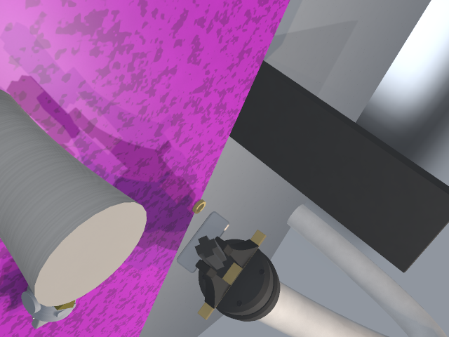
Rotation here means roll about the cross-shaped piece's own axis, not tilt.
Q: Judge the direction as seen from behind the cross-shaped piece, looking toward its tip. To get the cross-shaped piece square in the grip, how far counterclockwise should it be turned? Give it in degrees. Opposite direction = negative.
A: -31
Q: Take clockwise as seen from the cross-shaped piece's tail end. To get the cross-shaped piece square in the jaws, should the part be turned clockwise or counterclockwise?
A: clockwise
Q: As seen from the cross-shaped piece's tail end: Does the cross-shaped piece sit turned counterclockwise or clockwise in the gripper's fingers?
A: counterclockwise
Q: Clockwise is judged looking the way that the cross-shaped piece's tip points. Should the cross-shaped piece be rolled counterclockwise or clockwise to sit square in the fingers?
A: clockwise
